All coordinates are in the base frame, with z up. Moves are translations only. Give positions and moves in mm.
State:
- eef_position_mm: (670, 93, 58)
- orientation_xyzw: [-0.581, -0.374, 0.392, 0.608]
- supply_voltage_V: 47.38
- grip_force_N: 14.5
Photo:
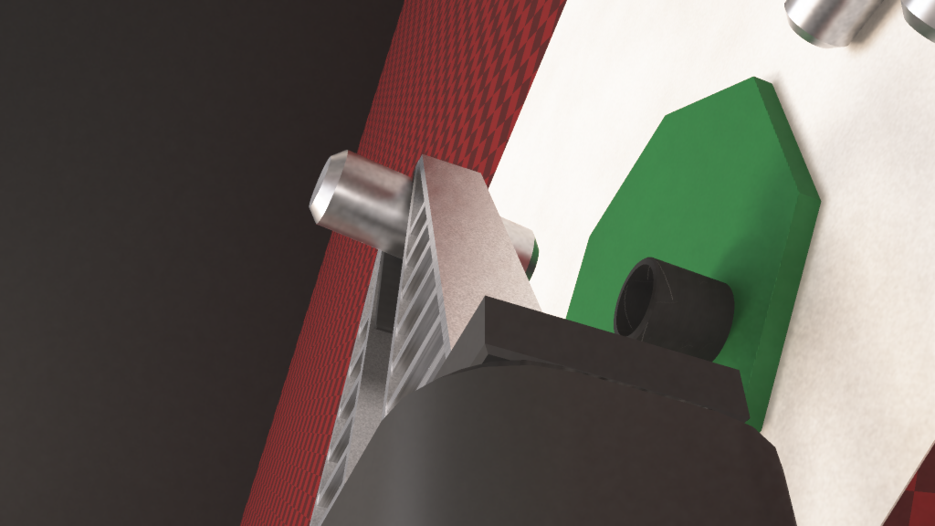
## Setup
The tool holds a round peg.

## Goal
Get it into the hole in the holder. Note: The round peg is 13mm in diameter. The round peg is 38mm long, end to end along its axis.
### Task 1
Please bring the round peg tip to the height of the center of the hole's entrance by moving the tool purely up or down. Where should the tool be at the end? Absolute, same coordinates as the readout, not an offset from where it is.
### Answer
(670, 93, 38)
